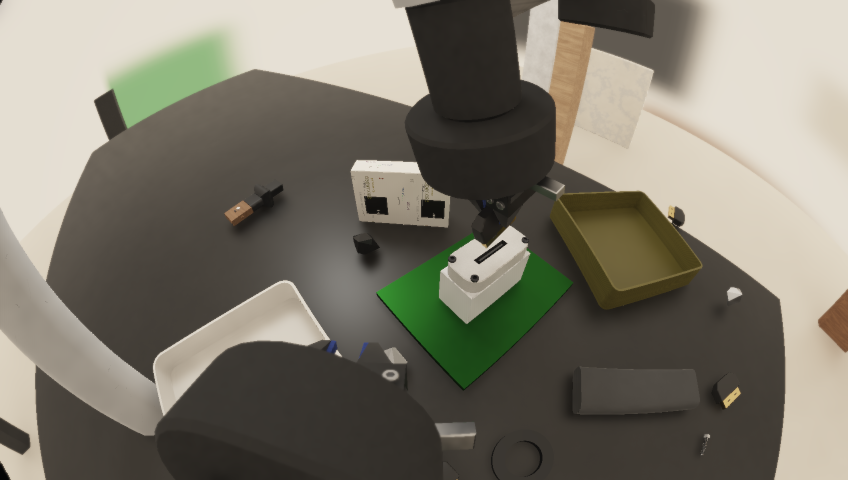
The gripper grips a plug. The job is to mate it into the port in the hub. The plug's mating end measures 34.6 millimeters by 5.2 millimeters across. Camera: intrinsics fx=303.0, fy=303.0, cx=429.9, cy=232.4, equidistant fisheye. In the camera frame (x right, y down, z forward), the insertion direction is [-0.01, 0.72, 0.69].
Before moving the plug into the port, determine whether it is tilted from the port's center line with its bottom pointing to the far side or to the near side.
Far side
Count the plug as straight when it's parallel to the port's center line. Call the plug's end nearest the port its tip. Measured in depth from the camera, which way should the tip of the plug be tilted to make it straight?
Toward the camera
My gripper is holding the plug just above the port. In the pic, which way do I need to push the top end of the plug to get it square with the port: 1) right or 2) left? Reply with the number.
1
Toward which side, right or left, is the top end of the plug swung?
left
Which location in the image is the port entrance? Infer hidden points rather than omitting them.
[491, 251]
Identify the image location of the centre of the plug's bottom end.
[499, 231]
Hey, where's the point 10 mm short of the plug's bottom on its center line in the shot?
[497, 223]
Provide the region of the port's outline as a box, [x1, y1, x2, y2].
[473, 239, 507, 264]
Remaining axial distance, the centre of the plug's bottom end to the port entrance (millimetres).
20 mm
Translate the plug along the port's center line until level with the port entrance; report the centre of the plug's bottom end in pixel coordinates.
[495, 250]
